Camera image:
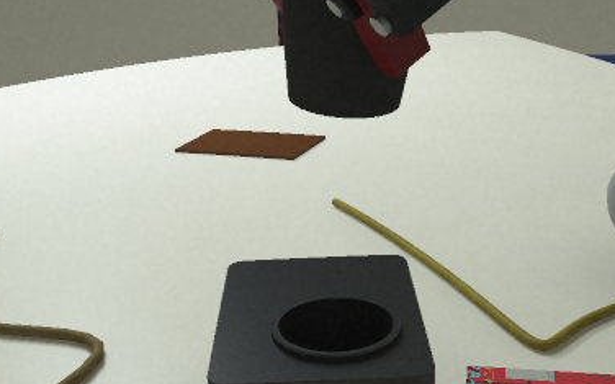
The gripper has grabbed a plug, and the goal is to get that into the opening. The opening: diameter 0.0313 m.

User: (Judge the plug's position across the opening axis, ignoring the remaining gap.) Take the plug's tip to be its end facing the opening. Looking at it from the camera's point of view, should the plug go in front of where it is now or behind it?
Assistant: behind
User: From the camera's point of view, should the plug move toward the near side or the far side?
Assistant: Toward the far side.
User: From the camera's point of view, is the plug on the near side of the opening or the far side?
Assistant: The near side.
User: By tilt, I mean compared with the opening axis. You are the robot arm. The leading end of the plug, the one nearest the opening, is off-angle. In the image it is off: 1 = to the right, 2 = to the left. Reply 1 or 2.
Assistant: 2
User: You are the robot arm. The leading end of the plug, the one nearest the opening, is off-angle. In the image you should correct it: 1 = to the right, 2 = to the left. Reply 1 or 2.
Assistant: 1
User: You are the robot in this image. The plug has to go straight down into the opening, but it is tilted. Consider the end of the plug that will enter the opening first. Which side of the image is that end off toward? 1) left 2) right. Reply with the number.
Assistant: 1
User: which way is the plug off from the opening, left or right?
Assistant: right
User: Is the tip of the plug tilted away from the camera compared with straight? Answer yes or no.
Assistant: yes
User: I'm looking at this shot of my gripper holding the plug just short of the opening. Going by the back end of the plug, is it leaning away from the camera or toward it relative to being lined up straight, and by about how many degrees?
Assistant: Toward the camera, 7°
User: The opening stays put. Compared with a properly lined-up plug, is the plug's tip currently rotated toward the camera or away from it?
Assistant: The tip is rotated 7° away from the camera.
